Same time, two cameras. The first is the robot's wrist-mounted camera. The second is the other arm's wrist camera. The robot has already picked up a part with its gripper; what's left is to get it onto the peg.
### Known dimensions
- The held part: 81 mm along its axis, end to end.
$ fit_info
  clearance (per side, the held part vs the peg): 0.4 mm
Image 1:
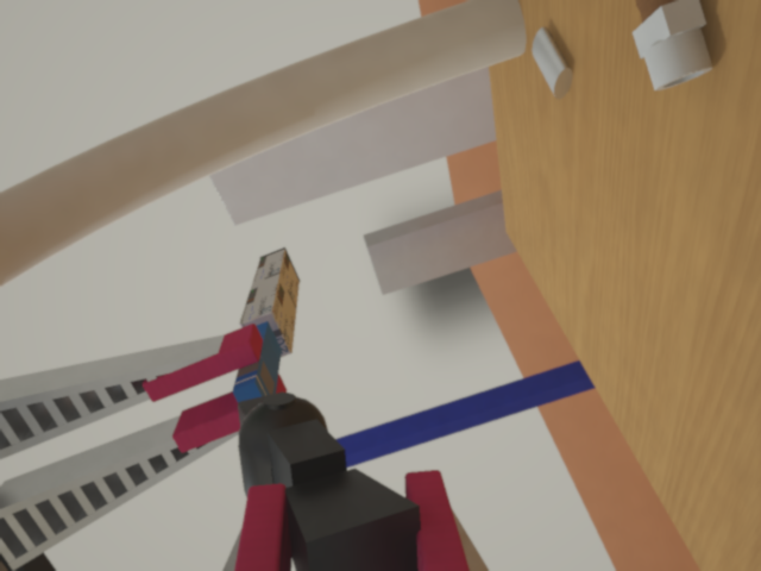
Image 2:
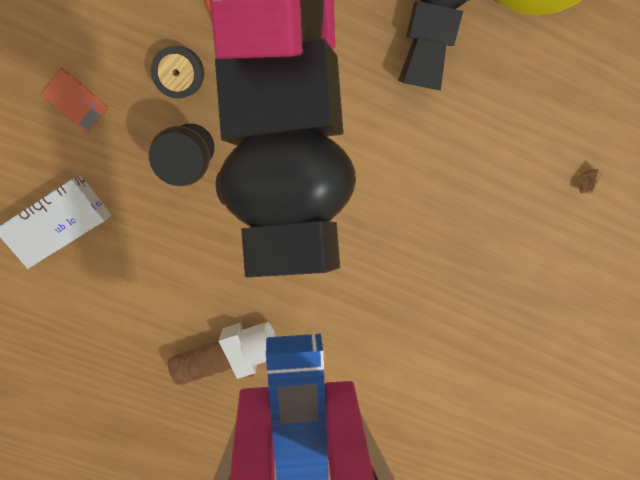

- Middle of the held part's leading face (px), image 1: [265, 428]
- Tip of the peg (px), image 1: [252, 404]
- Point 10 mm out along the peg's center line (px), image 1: [249, 420]
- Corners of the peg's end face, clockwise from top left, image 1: [232, 391], [254, 382], [272, 417], [250, 426]
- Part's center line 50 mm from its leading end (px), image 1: [318, 504]
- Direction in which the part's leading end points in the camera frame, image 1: [-0.41, -0.15, 0.90]
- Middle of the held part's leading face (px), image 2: [293, 272]
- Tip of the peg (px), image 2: [294, 343]
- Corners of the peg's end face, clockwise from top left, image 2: [266, 337], [320, 333], [323, 350], [265, 354]
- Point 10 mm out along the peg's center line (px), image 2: [291, 308]
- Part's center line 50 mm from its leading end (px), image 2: [278, 73]
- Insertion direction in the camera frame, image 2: [0.04, 0.93, 0.36]
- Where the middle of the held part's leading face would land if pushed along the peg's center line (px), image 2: [297, 331]
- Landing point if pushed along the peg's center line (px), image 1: [269, 401]
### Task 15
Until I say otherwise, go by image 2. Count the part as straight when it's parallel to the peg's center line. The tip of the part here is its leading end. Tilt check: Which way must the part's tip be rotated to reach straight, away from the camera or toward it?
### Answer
The tip must be rotated 21° away from the camera.
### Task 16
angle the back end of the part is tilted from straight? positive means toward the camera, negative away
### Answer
-21°
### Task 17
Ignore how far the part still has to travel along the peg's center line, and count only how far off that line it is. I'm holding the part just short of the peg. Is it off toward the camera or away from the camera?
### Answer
It's off away from the camera.
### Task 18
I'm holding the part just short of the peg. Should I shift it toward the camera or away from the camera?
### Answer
I should shift it toward the camera.
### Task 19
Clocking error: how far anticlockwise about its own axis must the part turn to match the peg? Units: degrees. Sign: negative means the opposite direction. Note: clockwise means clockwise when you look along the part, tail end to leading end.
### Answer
18
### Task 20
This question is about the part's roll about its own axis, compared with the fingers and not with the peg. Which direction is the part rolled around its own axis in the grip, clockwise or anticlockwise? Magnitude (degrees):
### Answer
Anticlockwise, 1°
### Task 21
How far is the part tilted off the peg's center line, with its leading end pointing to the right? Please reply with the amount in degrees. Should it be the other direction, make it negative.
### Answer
1
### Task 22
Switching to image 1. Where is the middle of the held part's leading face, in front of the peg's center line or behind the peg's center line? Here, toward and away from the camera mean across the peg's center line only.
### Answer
In front
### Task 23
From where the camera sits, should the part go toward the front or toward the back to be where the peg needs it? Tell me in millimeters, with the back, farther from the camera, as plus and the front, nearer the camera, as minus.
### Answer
+2.2 mm
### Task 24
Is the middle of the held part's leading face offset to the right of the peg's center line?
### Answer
Yes
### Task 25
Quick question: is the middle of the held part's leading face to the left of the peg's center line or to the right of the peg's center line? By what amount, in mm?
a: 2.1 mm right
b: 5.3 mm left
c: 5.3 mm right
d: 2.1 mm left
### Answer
c
